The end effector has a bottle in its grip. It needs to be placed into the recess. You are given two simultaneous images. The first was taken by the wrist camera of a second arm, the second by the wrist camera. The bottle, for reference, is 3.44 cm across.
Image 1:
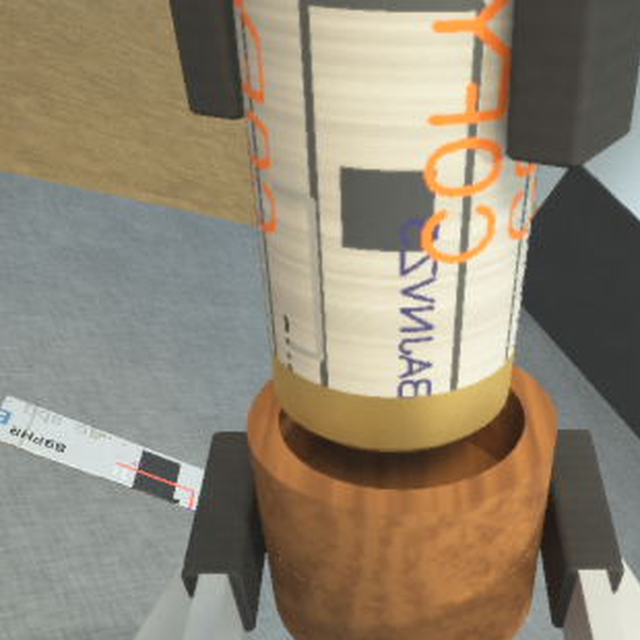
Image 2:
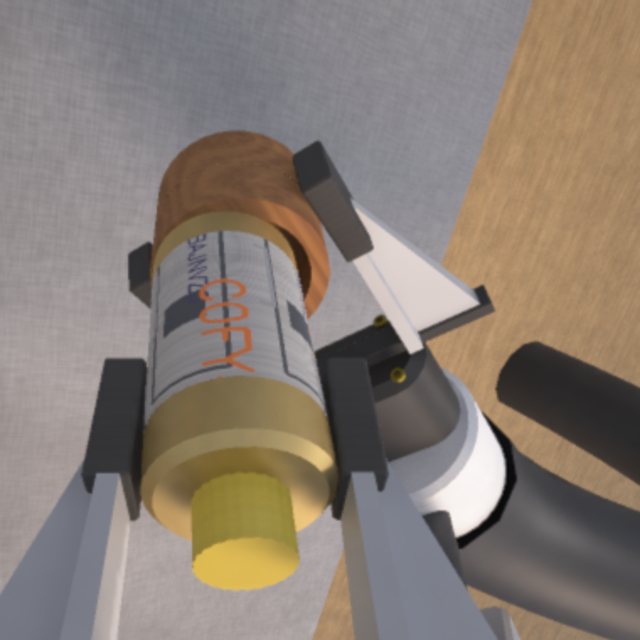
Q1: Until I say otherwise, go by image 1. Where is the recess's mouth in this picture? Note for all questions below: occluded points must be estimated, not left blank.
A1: (402, 412)

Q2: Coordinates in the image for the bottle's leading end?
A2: (392, 390)

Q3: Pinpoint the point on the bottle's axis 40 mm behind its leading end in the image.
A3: (395, 96)

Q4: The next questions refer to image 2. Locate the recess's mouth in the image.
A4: (240, 280)

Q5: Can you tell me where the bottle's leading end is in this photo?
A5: (224, 270)

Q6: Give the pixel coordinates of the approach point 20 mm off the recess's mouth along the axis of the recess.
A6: (243, 333)

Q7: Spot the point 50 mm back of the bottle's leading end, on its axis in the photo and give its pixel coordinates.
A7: (235, 426)

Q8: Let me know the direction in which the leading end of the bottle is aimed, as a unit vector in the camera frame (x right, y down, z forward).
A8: [-0.07, -0.74, 0.67]

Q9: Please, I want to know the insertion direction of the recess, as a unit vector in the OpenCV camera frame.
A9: [-0.05, -0.74, 0.67]

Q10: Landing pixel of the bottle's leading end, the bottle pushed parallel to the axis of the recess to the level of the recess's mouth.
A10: (224, 268)

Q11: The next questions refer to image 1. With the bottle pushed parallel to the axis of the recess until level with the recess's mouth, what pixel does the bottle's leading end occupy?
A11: (392, 394)

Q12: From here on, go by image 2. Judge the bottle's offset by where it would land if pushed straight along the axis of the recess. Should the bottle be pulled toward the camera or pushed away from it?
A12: pushed

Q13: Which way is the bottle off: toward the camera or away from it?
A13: Toward the camera, 3.5 mm.

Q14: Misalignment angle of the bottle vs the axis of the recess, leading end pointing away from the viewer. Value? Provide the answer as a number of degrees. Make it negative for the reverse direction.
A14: 0

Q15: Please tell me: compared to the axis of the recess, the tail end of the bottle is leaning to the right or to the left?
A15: right

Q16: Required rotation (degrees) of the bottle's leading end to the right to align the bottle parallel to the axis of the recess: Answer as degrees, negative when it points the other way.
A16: +2
